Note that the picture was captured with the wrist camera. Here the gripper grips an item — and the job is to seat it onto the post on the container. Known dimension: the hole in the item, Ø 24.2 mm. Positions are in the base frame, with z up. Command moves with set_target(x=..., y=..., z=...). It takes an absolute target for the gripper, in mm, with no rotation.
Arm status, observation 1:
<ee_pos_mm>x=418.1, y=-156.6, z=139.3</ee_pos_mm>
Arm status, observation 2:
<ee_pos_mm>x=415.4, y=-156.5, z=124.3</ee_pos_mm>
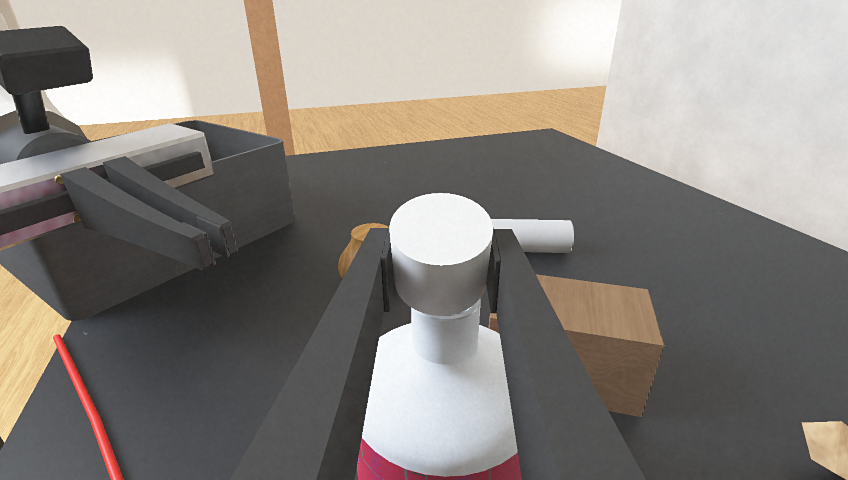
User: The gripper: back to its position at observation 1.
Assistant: set_target(x=418.1, y=-156.6, z=139.3)
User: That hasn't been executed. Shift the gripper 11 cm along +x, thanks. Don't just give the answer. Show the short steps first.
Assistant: Now at x=415.4, y=-156.5, z=124.3
Move by x=110.0, y=0.0, z=0.0
x: 415.4 + 110.0 = 525.4
y: -156.5 + 0.0 = -156.5
z: 124.3 + 0.0 = 124.3
Final answer: set_target(x=525.4, y=-156.5, z=124.3)
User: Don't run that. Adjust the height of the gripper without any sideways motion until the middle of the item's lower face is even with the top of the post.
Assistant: set_target(x=415.4, y=-156.5, z=113.8)
